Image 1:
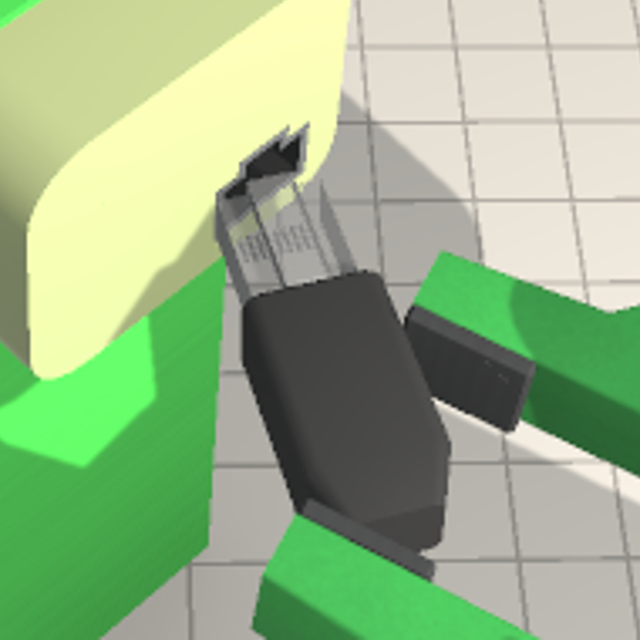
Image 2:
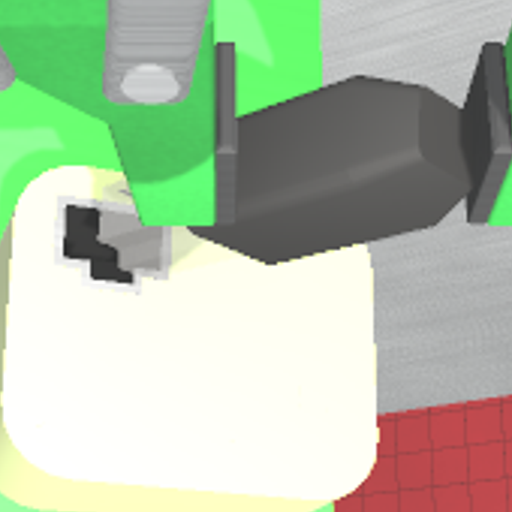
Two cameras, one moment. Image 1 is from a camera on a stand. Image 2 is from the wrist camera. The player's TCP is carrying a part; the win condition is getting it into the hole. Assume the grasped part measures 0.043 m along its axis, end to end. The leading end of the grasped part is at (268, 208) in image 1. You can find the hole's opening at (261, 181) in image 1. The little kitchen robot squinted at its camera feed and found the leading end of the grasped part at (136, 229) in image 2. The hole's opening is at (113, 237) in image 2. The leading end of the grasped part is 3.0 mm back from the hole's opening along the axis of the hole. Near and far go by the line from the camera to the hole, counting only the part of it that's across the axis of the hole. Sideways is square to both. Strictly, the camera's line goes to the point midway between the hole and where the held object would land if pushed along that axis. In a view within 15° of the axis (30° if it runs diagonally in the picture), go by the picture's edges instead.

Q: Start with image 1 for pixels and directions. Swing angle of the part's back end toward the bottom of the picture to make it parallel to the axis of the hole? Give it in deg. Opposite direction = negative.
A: -22
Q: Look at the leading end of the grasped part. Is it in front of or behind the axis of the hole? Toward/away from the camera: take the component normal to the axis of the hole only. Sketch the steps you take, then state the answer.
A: Image 1: tip at (268, 208), hole at (261, 181)
Image 2: tip at (136, 229), hole at (113, 237)
Let g be the gap along the axis, d the offset away from image 1's camera, and s the offset downward in image 1
s ≈ 1.7 mm
In image 1 it looks 2.4 mm out along the axis: 0.92 g + 0.4 d = 2.4
In image 2 it looks 1.7 mm across the axis (right is positive): -0.83 d + 0.55 s = 1.7
Solving: g = 3.0 mm, d = -0.9 mm
So: In front
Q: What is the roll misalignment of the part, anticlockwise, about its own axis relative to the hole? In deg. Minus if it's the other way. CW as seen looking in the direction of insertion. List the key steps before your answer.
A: Across its tip, its midline runs from (216, 220) to (319, 197)
Matched to the hole, that would run from (216, 220) to (319, 196)
So it's rolled about 0°
So: 0
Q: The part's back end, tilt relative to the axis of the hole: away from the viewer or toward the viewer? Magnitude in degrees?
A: Toward, 19°
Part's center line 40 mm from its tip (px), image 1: (386, 511)
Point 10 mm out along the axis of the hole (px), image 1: (326, 237)
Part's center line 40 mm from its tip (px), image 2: (423, 144)
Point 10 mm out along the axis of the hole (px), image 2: (136, 202)
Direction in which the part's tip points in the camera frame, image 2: [-0.73, 0.15, 0.67]
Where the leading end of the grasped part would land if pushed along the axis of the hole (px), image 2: (129, 239)
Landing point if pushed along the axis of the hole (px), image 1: (248, 191)
